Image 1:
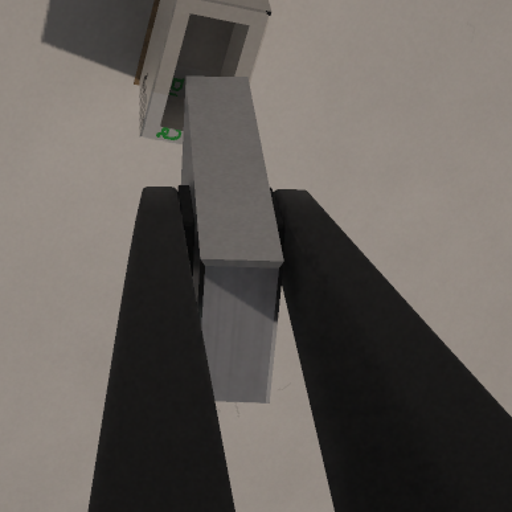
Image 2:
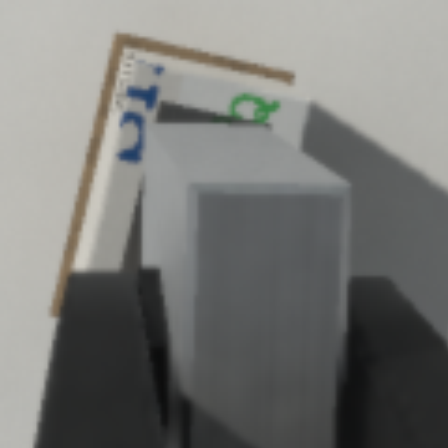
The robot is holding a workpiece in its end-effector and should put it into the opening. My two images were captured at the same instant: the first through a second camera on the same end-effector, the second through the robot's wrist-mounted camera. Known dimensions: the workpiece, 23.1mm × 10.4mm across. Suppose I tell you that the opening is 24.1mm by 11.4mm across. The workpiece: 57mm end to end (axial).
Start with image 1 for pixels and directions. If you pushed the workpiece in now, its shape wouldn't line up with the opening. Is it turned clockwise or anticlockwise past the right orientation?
It's turned anticlockwise past it.
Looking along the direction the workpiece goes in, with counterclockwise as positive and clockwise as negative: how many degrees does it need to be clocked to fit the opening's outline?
-11.6°
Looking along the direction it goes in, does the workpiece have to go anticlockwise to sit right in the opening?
No
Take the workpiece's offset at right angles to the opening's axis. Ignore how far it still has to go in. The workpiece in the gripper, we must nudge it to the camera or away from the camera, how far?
To the camera, 1.1 mm.
